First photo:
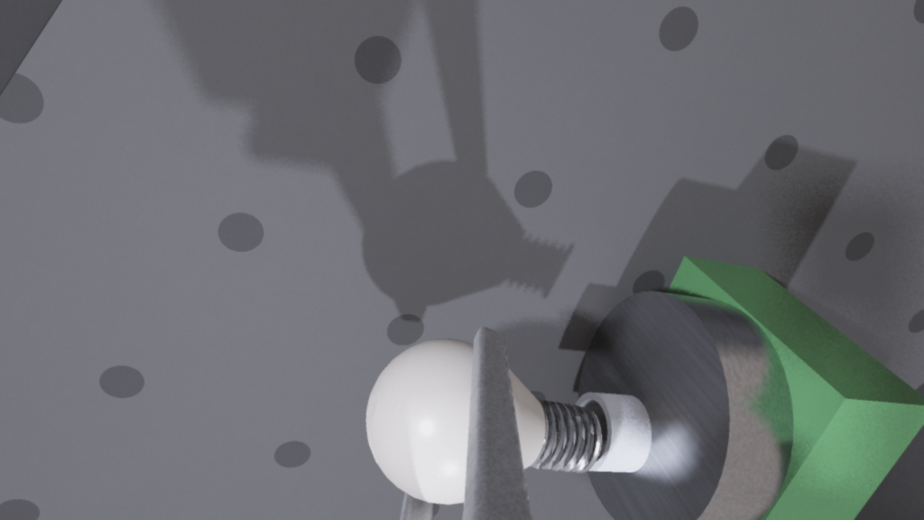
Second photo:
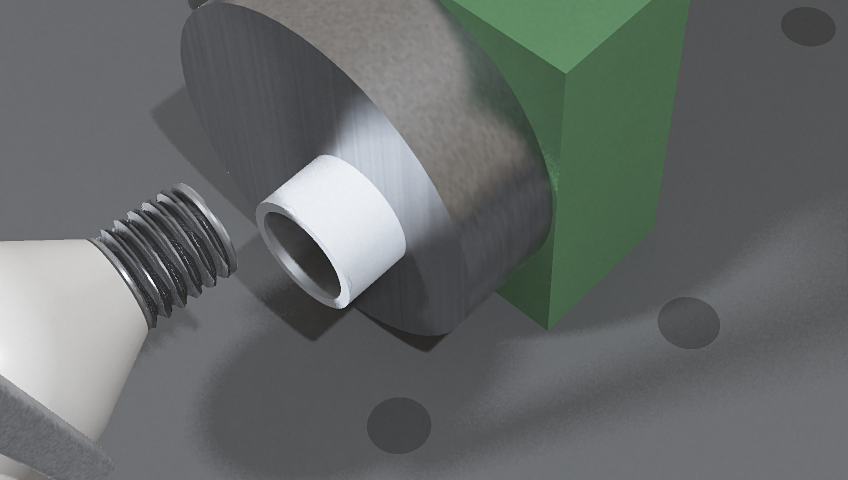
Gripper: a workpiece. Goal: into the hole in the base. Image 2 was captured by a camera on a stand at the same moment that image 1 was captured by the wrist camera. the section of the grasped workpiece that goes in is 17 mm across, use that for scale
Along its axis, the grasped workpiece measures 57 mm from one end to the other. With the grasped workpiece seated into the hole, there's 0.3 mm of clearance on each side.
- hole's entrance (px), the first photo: (589, 430)
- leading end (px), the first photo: (582, 440)
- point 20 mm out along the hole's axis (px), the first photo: (526, 427)
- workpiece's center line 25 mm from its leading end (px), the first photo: (498, 426)
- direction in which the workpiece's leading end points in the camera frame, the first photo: [0.89, 0.23, 0.39]
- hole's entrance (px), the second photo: (301, 256)
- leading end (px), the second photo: (207, 226)
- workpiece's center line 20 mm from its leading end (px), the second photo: (97, 298)
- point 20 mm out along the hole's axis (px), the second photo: (209, 334)
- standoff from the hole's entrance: 11.3 mm
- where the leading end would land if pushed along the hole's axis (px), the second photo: (260, 182)
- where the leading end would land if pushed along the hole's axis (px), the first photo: (619, 442)

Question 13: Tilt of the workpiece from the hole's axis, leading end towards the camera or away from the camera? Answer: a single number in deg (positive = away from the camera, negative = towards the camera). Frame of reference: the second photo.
-3

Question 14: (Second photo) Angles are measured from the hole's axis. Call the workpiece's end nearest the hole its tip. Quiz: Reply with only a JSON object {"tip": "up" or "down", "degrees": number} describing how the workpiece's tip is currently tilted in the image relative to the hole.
{"tip": "down", "degrees": 5}

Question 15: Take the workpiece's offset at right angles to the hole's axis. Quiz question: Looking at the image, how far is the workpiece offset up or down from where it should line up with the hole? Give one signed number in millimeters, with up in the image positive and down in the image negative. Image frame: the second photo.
+13.0 mm

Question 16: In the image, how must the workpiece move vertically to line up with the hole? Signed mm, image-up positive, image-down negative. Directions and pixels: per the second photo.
-13.0 mm

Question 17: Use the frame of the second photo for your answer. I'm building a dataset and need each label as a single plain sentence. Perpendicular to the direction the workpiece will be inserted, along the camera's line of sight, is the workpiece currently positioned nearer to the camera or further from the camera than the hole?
It is positioned nearer to the camera.

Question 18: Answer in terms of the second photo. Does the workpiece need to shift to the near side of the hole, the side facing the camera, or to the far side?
far
